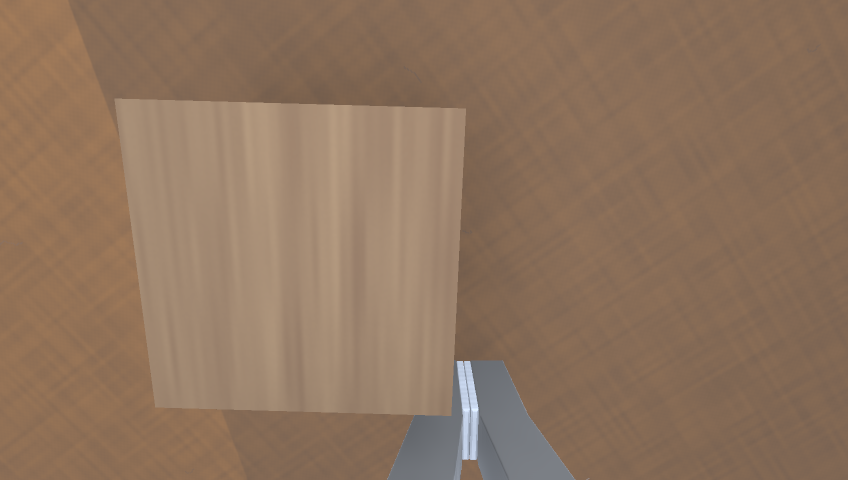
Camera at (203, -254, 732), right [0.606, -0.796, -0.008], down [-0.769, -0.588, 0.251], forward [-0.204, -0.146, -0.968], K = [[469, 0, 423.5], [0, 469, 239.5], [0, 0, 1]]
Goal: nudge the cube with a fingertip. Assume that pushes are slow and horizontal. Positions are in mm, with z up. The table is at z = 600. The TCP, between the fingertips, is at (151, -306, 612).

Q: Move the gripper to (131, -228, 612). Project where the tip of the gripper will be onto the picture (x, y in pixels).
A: (188, 275)

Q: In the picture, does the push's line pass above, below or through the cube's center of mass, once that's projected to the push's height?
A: Below it

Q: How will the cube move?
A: It slides, and turns clockwise by about 15° (seen from above).

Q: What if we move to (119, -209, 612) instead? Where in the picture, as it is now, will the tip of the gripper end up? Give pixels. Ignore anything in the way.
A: (106, 271)
